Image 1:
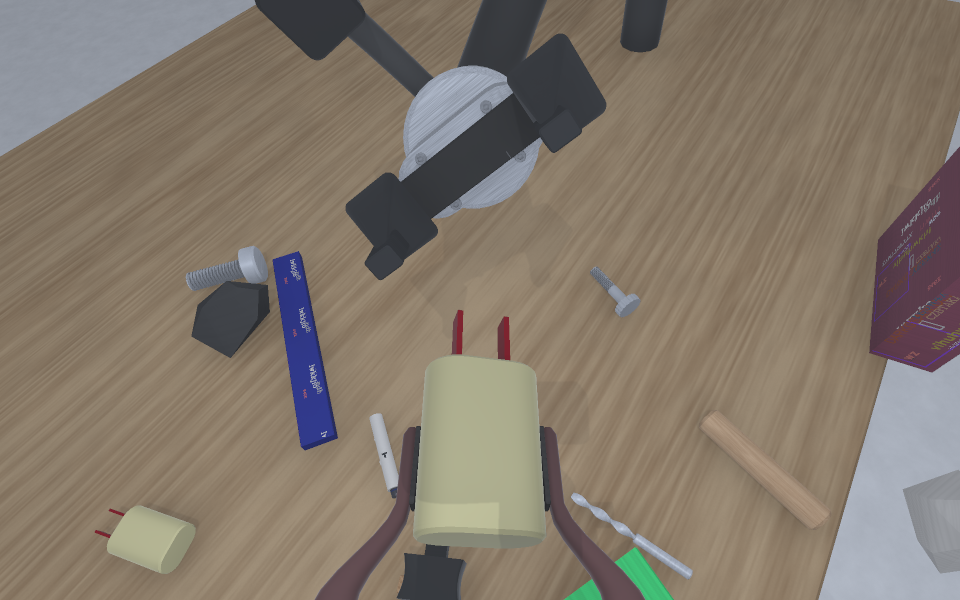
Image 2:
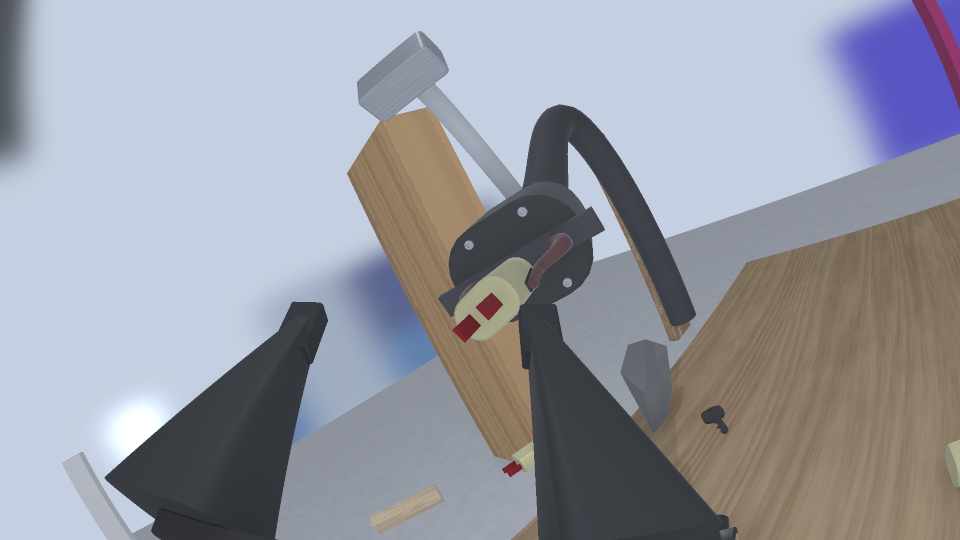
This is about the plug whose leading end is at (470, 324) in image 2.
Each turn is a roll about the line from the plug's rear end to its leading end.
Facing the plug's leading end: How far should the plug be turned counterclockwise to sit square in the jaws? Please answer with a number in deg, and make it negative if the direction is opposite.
-14
